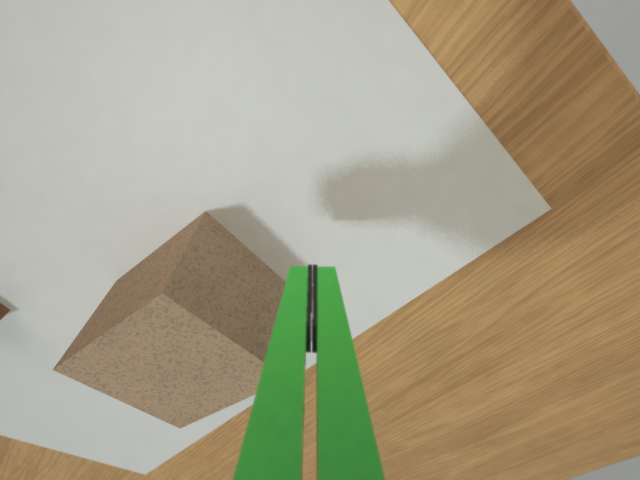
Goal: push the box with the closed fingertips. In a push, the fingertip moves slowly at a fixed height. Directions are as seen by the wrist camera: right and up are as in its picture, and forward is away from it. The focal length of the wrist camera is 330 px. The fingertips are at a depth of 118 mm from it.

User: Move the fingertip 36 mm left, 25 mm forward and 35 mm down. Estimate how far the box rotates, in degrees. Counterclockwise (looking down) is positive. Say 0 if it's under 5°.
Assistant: -18
